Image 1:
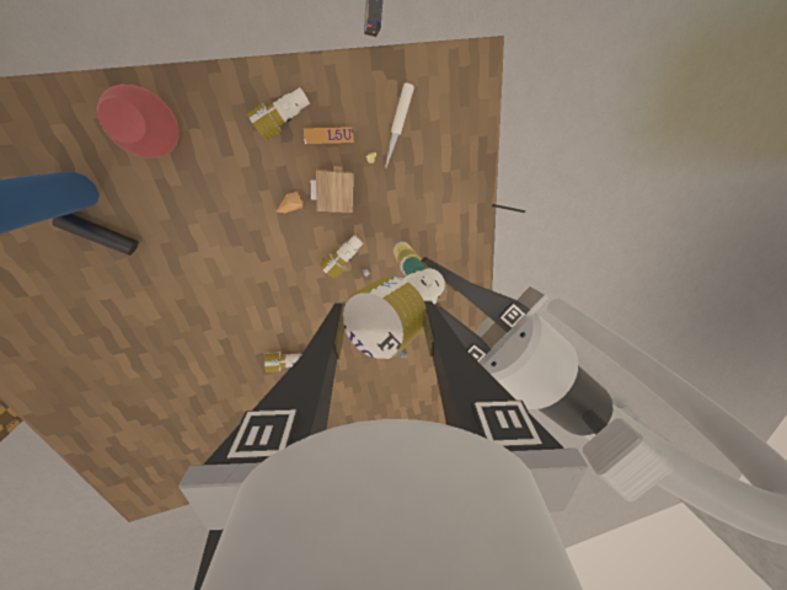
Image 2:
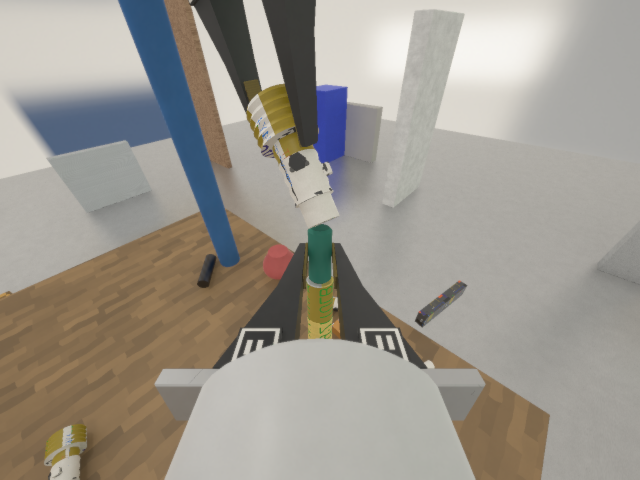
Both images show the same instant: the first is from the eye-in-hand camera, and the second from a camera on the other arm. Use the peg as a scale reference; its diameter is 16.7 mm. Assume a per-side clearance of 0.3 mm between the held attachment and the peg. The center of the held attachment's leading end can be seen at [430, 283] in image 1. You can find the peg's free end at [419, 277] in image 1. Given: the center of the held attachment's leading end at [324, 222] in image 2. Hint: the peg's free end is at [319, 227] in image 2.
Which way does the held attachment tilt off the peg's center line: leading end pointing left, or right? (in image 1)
right
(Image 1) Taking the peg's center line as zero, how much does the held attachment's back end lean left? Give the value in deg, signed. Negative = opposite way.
+32.6
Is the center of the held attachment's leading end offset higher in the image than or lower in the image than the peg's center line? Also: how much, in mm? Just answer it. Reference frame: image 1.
lower, 3 mm
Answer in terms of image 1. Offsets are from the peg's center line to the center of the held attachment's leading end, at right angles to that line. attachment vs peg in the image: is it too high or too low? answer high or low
low
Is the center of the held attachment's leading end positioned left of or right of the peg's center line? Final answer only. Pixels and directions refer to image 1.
right
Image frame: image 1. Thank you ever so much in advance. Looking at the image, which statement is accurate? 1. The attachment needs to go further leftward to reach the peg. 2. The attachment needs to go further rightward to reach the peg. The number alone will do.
1
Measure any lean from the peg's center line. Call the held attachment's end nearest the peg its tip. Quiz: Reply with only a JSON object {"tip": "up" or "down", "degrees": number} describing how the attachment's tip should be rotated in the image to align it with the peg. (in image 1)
{"tip": "down", "degrees": 3.1}
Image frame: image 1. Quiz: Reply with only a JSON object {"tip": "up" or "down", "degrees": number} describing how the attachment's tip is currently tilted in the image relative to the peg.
{"tip": "up", "degrees": 3.1}
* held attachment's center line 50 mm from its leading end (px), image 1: [398, 306]
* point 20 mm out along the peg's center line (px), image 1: [423, 284]
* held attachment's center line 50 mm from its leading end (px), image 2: [293, 148]
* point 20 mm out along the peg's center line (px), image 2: [319, 198]
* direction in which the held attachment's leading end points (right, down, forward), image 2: [0.39, 0.92, 0.03]
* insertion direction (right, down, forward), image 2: [0.00, 0.90, 0.44]
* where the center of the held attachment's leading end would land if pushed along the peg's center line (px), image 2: [324, 231]
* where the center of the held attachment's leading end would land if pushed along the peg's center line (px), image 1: [429, 280]
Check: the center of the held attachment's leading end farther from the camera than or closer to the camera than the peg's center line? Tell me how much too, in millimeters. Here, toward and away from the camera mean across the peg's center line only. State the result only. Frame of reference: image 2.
closer, 7 mm
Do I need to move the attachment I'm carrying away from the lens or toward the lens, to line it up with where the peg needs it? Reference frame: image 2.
I need to move it away from the lens.
